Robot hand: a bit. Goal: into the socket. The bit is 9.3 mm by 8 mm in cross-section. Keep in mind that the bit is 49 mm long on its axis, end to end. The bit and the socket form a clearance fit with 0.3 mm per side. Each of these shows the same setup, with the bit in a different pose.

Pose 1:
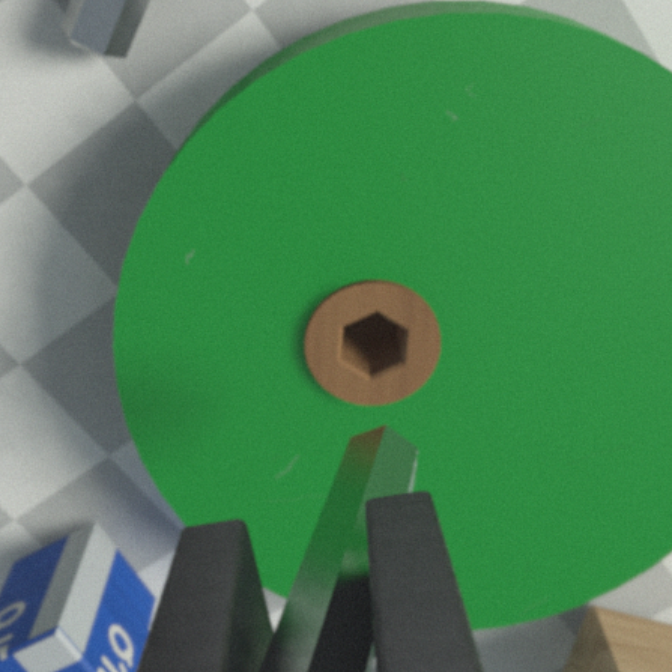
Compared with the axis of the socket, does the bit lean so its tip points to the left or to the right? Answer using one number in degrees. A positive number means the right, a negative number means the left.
10.6
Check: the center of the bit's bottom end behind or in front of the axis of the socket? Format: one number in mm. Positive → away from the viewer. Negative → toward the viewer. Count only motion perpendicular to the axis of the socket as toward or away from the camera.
4.1
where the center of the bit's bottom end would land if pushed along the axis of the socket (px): [374, 372]
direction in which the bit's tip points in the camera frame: [0.17, -0.28, 0.94]

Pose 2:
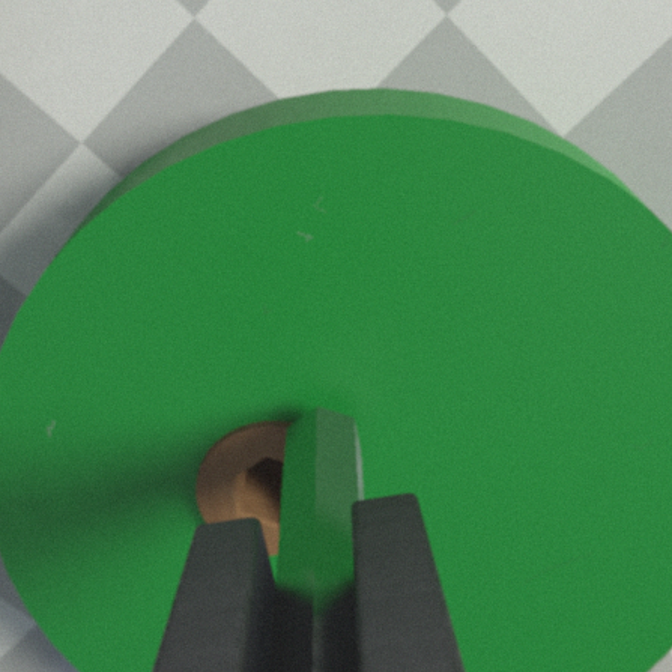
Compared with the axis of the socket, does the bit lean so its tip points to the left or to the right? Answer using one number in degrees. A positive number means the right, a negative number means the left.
0.0
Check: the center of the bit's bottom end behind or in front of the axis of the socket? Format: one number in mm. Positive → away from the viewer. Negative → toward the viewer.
-8.7
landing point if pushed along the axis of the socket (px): [323, 432]
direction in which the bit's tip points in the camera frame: [-0.02, -0.38, 0.93]

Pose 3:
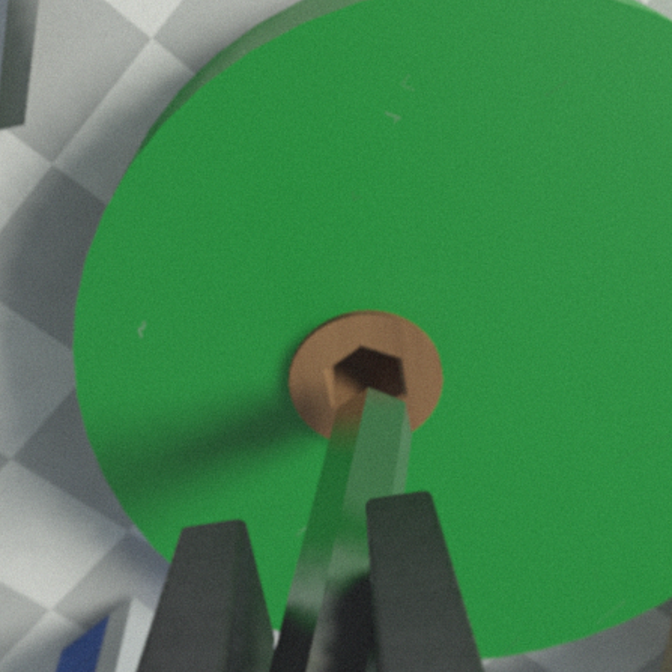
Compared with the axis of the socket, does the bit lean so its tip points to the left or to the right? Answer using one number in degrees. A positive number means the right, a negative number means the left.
9.9
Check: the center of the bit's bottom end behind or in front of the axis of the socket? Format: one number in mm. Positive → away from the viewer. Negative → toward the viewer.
1.2
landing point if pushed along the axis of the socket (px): [372, 390]
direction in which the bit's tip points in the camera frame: [0.14, -0.45, 0.88]

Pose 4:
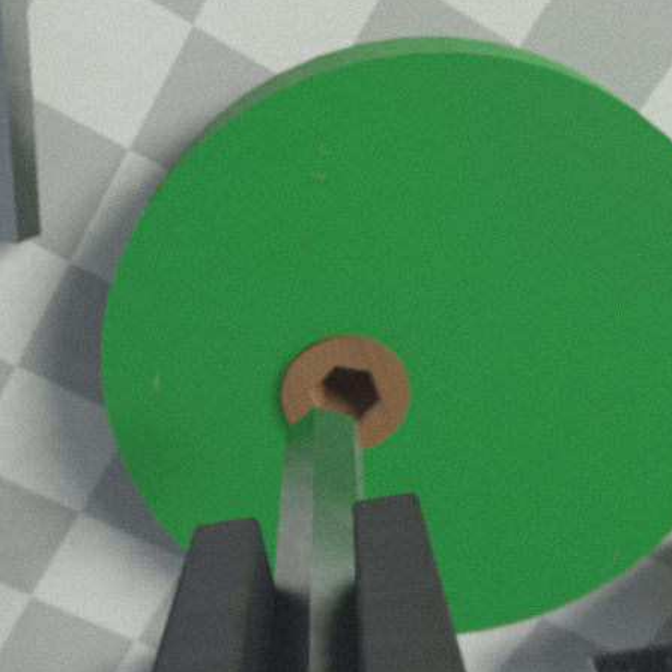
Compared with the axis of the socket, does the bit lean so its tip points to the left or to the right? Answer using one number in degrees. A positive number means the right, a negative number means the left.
0.0
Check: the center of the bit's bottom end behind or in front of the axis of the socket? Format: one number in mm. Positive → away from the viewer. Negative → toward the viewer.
-8.7
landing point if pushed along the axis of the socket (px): [324, 342]
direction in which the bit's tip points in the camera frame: [-0.02, -0.38, 0.93]

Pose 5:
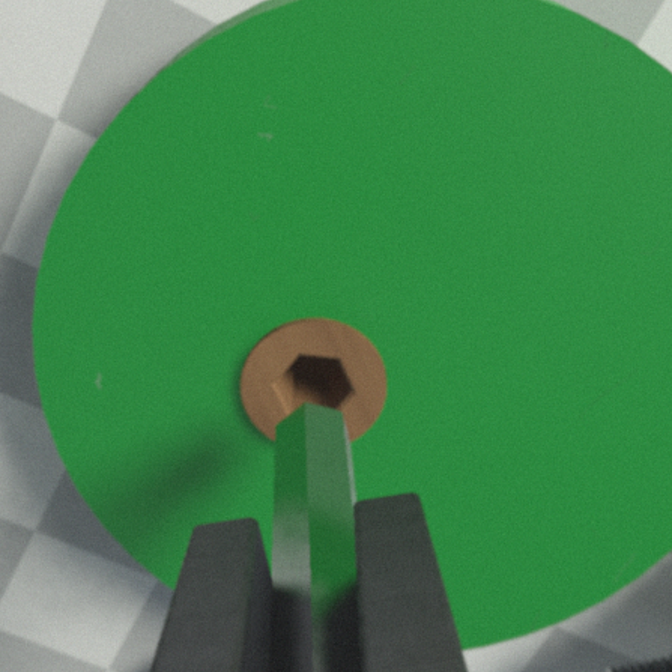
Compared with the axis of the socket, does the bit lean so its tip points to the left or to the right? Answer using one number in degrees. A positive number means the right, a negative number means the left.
-2.1
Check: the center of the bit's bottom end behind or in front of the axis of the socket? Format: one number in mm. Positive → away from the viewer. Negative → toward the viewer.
0.0
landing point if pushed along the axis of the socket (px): [313, 388]
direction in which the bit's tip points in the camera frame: [-0.06, -0.40, 0.92]

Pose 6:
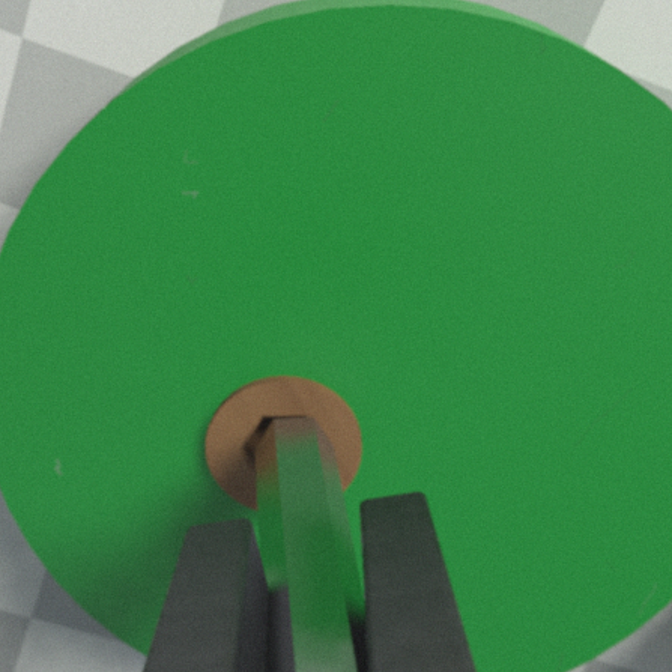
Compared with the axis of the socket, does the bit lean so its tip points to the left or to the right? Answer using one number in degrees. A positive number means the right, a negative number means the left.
-5.2
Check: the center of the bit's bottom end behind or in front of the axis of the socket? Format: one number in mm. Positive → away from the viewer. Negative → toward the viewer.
-1.5
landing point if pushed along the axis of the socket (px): [294, 440]
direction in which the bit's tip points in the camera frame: [-0.12, -0.34, 0.93]

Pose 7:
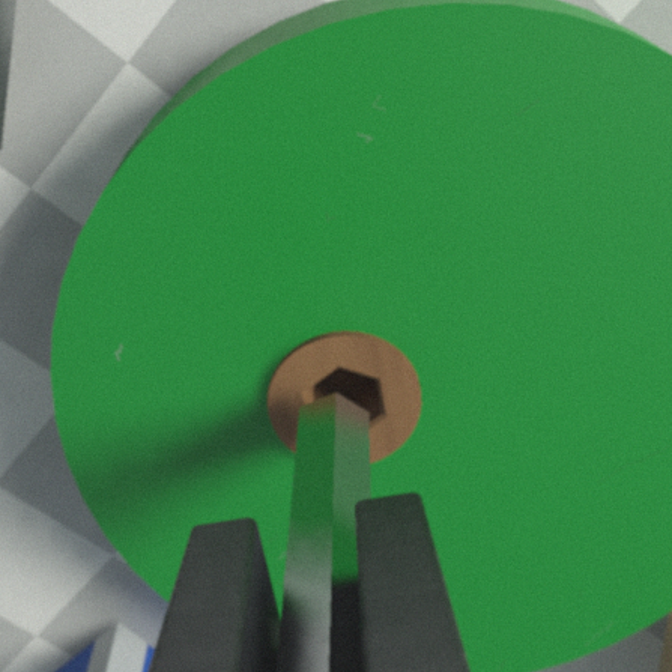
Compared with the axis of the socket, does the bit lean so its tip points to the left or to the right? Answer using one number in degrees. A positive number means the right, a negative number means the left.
1.9
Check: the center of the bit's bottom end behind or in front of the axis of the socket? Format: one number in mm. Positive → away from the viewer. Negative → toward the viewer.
0.0
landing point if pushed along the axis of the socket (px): [332, 404]
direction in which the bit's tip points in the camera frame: [0.00, -0.43, 0.90]

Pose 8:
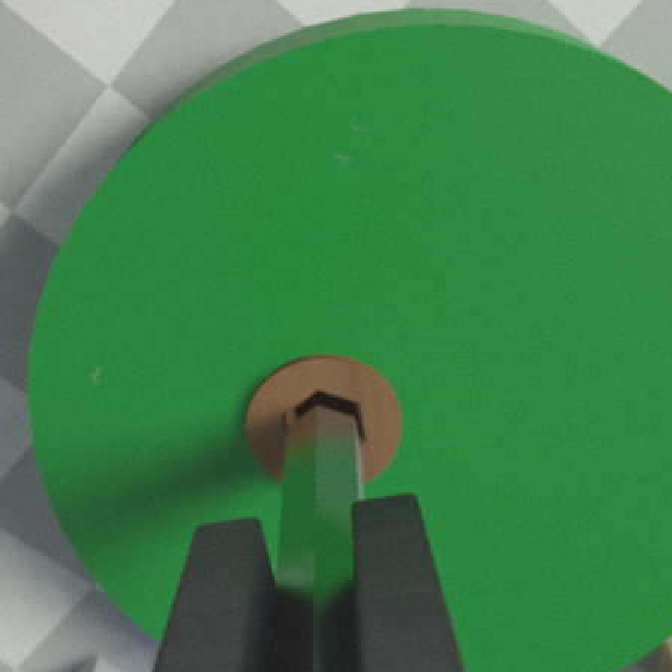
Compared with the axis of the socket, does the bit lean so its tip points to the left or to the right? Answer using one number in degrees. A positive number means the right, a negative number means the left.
0.0
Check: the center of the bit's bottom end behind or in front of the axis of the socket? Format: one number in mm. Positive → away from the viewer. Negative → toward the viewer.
0.0
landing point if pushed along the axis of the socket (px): [323, 428]
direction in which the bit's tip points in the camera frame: [-0.02, -0.38, 0.93]
